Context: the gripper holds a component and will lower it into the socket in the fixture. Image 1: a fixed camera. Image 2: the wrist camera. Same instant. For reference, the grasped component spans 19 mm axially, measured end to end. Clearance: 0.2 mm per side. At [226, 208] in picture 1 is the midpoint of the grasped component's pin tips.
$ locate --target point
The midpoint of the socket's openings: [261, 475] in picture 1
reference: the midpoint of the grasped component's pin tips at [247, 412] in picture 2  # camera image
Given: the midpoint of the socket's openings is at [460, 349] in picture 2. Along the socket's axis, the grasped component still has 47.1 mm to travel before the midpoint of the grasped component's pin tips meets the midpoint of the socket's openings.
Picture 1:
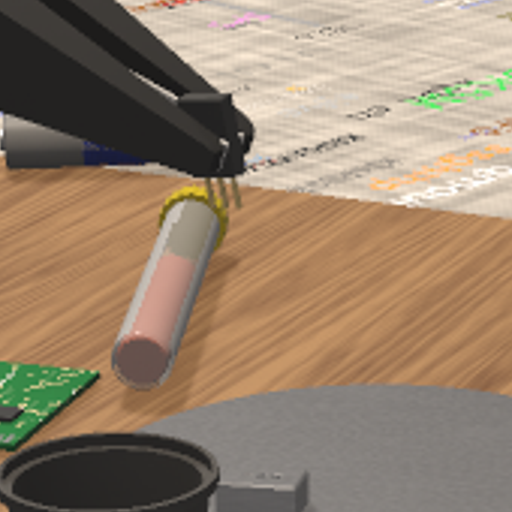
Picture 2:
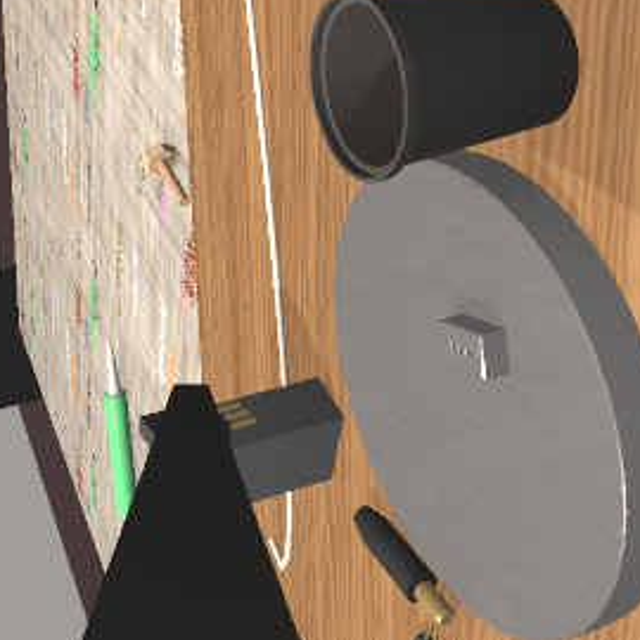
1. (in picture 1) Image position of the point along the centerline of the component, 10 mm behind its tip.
[214, 150]
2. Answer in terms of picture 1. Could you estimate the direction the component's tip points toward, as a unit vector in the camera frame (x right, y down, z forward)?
[0.16, 0.90, 0.40]
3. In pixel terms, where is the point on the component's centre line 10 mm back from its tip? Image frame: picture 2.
[197, 425]
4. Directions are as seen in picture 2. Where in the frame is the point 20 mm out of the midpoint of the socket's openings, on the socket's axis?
[370, 373]
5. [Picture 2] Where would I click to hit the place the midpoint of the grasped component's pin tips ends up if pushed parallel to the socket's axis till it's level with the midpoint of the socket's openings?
[472, 351]
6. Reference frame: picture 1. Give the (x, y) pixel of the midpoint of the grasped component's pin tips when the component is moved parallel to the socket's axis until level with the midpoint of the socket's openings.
[236, 475]
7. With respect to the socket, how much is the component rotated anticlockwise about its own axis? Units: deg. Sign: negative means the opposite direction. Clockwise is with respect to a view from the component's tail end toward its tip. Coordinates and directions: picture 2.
-17
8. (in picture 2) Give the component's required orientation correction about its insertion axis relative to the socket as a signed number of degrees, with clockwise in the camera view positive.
-17°
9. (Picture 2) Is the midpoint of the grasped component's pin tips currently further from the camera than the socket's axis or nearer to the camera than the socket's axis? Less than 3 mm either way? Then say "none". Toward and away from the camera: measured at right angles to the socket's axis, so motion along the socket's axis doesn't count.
nearer
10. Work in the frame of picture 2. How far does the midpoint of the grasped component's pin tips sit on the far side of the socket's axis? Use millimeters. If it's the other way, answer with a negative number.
-4.2
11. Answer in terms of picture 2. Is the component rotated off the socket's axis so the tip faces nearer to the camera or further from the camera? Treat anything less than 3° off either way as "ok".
further
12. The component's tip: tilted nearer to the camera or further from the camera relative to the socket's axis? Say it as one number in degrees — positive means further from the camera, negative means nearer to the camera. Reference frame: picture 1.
+1
